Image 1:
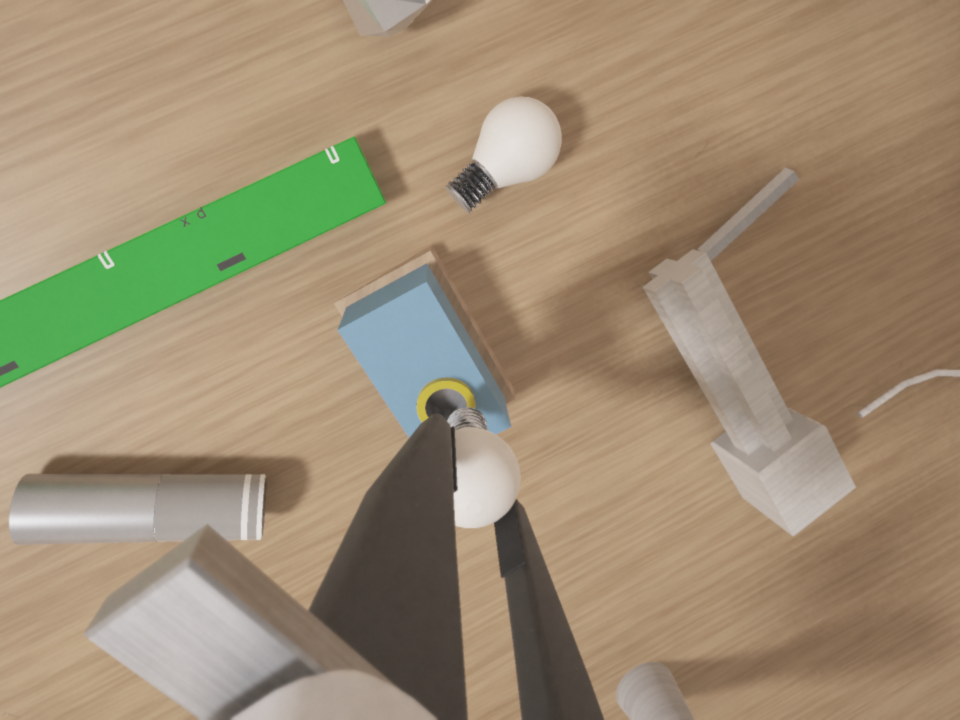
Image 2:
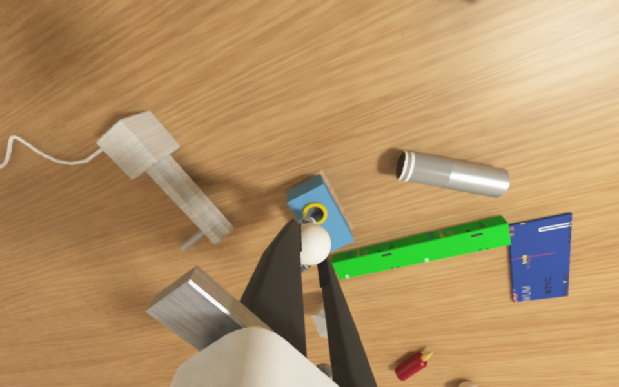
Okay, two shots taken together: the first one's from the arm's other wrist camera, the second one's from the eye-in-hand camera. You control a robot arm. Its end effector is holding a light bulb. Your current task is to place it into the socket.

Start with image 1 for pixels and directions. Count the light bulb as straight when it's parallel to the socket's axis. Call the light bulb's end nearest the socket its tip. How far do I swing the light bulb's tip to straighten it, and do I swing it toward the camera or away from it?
2°, away from the camera
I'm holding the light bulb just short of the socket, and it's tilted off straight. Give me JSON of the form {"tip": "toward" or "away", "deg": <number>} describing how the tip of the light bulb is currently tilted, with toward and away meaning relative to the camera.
{"tip": "toward", "deg": 2}
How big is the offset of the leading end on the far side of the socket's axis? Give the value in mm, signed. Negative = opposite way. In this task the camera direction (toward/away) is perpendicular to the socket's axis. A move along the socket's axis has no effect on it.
-0.4
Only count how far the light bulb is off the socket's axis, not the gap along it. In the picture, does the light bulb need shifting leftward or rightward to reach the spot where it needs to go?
It needs shifting leftward.
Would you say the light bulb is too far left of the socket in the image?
No
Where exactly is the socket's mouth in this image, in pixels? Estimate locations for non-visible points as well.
(446, 407)
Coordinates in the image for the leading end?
(466, 423)
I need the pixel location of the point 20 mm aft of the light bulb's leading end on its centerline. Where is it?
(469, 462)
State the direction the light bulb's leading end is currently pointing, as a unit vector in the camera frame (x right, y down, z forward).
[-0.06, -0.41, 0.91]
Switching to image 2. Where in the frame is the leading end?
(308, 223)
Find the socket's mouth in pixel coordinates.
(315, 214)
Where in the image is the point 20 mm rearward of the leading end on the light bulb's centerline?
(309, 238)
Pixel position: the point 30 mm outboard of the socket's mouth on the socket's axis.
(318, 236)
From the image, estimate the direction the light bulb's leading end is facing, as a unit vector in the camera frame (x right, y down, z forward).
[-0.05, -0.35, 0.94]
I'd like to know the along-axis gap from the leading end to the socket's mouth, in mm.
12.4
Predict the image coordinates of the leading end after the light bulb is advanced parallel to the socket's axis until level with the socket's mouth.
(307, 215)
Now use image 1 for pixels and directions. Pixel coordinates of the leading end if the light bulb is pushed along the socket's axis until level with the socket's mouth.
(464, 404)
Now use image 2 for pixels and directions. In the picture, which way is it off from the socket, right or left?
left
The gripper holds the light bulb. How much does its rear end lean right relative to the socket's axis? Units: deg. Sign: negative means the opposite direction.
+1
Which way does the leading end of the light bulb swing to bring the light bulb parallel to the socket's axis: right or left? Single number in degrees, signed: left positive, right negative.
-1
